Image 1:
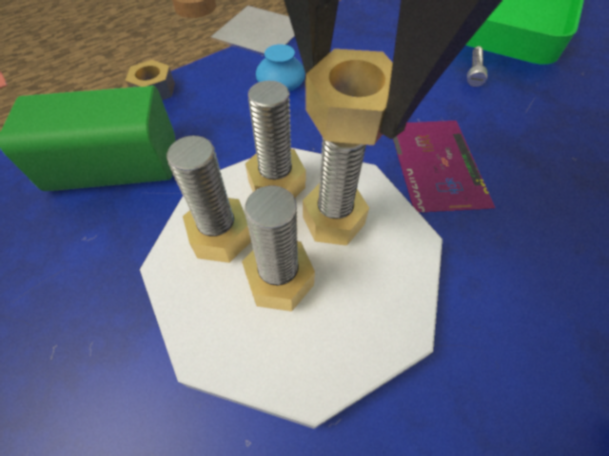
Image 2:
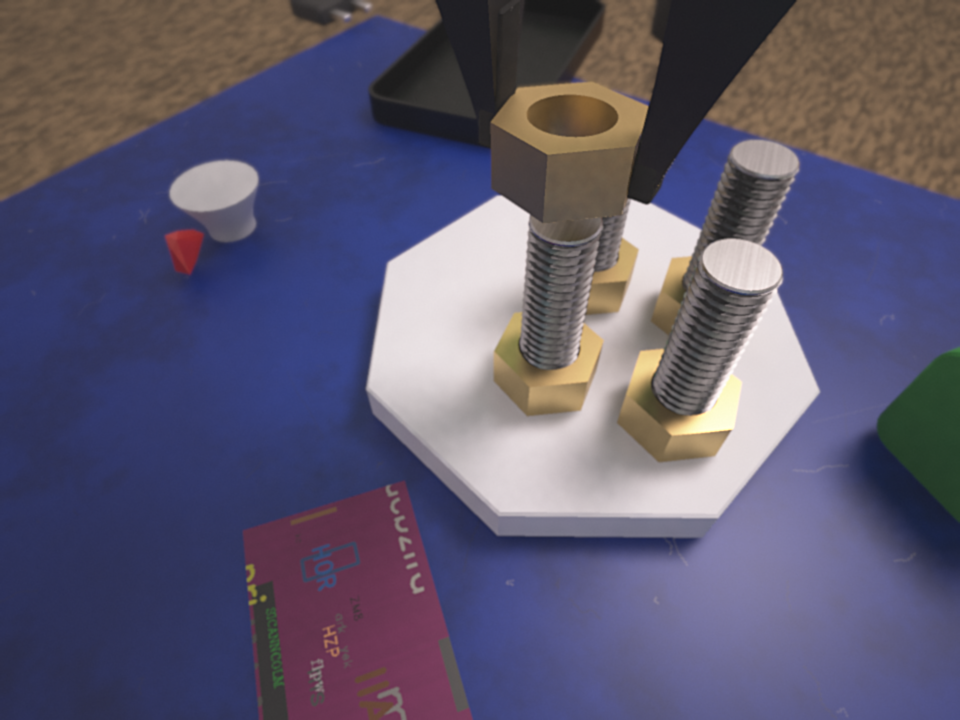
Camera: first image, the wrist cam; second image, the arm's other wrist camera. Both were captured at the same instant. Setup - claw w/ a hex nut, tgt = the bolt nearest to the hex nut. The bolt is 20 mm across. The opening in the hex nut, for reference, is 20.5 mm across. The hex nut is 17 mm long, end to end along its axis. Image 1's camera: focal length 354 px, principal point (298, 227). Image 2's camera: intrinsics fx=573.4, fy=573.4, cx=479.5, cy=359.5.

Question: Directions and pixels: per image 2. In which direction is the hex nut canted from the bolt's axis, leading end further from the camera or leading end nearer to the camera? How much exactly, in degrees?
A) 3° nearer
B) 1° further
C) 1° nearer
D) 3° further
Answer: A

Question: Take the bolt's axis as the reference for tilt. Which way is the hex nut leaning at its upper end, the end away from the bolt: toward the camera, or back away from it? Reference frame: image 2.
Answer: Back away from it

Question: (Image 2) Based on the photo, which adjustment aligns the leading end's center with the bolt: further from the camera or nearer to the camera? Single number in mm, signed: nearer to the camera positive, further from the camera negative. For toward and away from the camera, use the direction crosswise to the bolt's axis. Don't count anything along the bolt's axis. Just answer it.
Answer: 0

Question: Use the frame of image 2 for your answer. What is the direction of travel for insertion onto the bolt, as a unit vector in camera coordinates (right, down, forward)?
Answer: [0.01, 0.62, 0.78]

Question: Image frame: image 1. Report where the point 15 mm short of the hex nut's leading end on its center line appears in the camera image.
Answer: (356, 82)

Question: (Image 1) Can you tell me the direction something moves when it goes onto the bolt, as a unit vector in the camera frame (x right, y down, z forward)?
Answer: [0.01, 0.54, 0.84]

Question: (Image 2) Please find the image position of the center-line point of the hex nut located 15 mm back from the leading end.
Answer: (571, 123)

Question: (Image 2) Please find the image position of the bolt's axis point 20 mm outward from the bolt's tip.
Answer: (575, 149)

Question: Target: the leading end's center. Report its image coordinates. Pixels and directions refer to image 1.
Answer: (351, 113)

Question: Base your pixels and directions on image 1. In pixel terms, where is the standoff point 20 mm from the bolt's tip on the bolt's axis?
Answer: (351, 92)

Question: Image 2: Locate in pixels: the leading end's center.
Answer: (565, 182)

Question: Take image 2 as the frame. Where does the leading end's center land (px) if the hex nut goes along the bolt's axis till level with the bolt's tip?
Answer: (560, 217)

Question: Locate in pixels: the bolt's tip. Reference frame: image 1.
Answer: (345, 132)

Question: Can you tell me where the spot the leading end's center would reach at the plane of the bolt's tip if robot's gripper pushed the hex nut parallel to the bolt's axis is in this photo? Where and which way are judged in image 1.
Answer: (348, 134)

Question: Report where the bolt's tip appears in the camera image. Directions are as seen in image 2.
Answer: (565, 219)

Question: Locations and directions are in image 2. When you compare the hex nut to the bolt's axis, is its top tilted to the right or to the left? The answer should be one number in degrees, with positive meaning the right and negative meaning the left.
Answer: -1

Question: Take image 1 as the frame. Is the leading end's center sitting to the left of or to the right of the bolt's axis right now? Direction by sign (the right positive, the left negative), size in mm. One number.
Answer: 1

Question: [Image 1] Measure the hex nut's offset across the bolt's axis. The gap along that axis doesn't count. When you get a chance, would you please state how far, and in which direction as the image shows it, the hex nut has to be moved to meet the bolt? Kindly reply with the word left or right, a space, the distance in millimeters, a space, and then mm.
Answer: left 1 mm

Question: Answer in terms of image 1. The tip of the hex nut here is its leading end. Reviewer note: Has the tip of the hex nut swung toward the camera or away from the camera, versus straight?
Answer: The tip has swung 3° away from the camera.

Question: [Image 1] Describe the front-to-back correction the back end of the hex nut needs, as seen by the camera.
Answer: Leaning away from the camera
